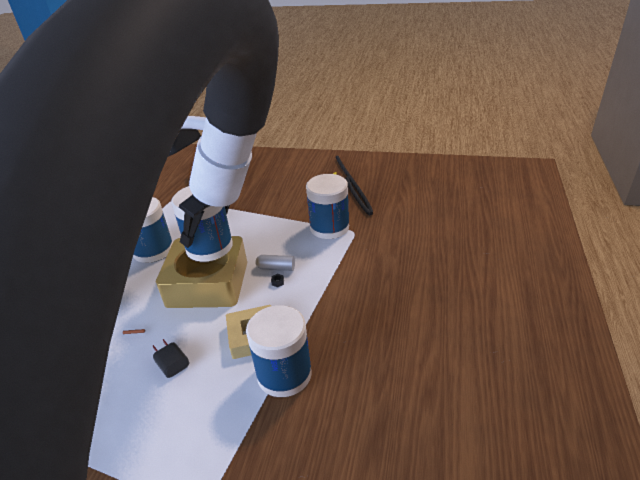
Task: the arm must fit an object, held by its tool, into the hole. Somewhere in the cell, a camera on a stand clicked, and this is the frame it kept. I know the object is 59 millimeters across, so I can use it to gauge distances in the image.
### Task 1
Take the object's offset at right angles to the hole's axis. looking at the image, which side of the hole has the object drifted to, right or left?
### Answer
right
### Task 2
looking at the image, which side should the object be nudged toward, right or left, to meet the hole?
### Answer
left
